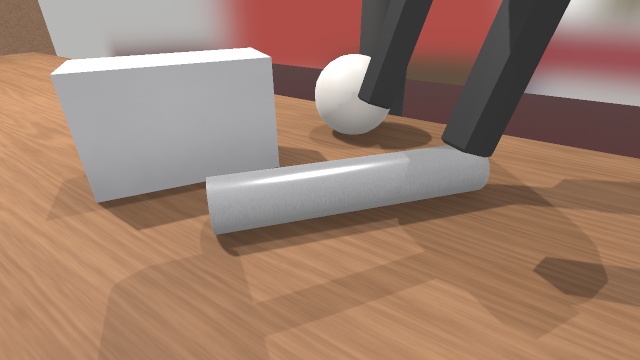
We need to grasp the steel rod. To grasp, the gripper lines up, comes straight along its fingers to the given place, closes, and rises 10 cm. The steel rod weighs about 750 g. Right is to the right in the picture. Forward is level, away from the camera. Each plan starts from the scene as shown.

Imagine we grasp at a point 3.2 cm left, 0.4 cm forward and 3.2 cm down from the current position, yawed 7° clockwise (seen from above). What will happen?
It's held firmly, and lifts cleanly.

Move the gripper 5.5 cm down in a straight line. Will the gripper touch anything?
Yes

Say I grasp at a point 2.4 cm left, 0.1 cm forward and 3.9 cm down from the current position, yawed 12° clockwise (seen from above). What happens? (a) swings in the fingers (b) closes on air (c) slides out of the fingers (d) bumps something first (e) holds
e
